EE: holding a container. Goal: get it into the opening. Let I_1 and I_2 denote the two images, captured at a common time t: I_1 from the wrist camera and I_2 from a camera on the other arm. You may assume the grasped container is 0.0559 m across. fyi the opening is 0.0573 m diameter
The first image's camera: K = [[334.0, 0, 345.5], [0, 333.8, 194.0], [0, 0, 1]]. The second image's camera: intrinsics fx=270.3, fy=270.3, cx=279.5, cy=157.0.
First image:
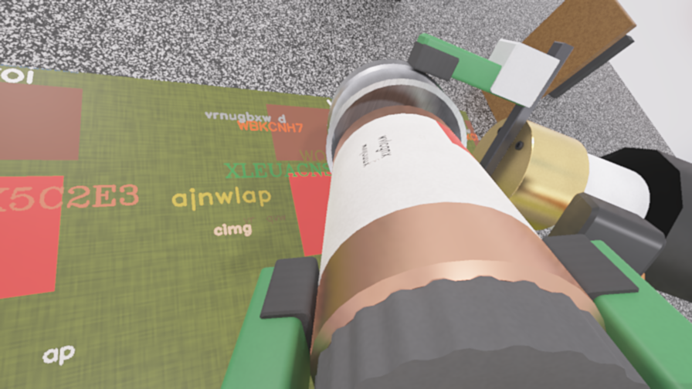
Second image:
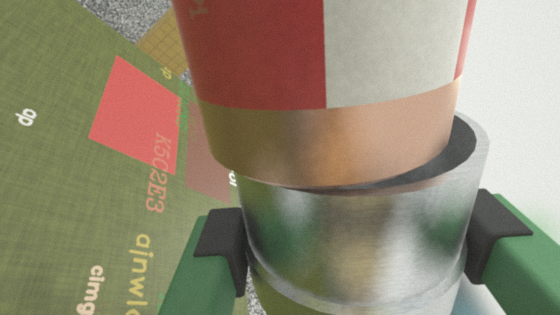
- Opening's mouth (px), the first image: (395,151)
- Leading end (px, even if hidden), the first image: (395,166)
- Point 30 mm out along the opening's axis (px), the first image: (405,181)
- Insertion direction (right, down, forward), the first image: [0.01, -0.48, 0.87]
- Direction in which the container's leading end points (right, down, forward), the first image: [0.01, -0.48, 0.87]
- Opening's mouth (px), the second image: (344,126)
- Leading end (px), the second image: (320,130)
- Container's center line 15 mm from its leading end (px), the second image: (318,70)
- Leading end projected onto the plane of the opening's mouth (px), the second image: (320,132)
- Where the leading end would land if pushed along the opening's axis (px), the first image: (395,165)
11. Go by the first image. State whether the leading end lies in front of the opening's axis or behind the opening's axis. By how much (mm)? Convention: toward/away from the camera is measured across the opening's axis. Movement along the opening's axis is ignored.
6.8 mm behind
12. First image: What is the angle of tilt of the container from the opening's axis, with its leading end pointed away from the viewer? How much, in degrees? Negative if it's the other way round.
0
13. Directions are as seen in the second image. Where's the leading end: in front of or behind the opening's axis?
In front
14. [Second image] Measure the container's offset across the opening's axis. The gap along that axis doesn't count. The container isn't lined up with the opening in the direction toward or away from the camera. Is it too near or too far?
Too near
